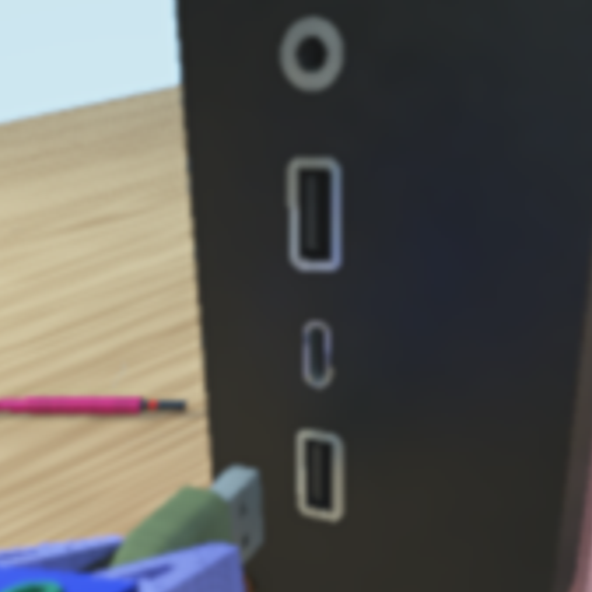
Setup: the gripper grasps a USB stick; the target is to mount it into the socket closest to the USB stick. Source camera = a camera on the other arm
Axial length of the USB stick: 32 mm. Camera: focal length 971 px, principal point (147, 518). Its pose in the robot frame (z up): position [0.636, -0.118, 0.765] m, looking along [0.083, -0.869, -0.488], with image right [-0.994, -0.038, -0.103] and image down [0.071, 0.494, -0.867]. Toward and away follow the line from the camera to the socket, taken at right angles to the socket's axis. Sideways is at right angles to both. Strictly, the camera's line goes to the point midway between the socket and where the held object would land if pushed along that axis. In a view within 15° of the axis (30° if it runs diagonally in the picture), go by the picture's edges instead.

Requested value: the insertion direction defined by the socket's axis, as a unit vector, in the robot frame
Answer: [-0.51, -0.86, 0.00]
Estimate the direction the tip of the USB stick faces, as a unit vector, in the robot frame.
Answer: [-0.51, -0.86, 0.00]
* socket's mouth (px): (319, 475)
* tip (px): (248, 504)
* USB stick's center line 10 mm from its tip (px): (215, 536)
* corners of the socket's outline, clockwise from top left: (303, 436), (334, 441), (335, 514), (305, 508)
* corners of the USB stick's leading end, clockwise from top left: (232, 465), (260, 470), (264, 542), (237, 536)
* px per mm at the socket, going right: 6.5
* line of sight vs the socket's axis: 36 deg
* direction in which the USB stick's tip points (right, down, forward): [0.54, -0.46, 0.71]
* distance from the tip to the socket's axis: 5.2 mm
